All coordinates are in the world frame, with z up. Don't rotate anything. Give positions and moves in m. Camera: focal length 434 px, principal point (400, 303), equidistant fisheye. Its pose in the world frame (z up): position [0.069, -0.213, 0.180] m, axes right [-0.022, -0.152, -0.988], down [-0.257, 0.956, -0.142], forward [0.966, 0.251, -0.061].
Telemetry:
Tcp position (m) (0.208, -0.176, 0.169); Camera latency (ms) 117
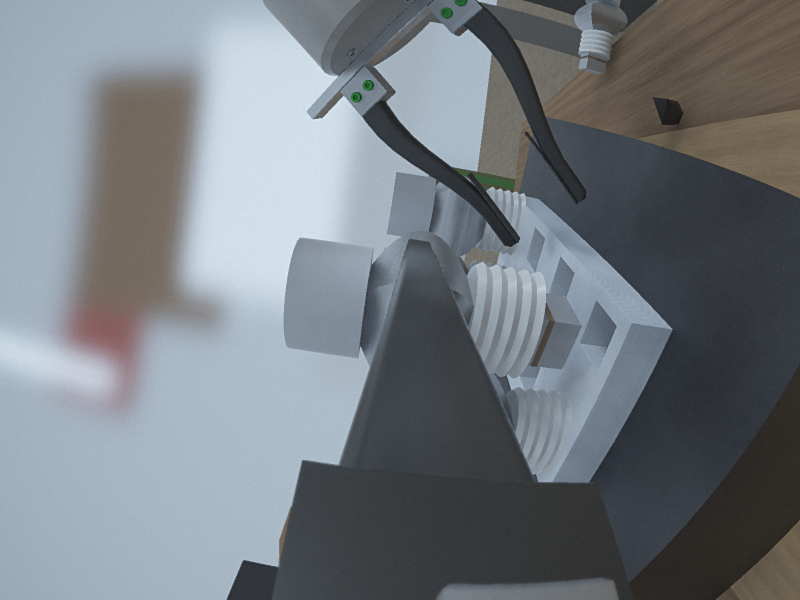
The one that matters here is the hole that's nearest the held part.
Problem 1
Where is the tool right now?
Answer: (0.208, -0.176, 0.169)
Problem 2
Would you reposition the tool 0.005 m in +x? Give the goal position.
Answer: (0.213, -0.176, 0.169)
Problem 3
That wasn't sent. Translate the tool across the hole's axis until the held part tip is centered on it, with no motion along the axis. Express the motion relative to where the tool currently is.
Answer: (-0.002, -0.001, 0.000)
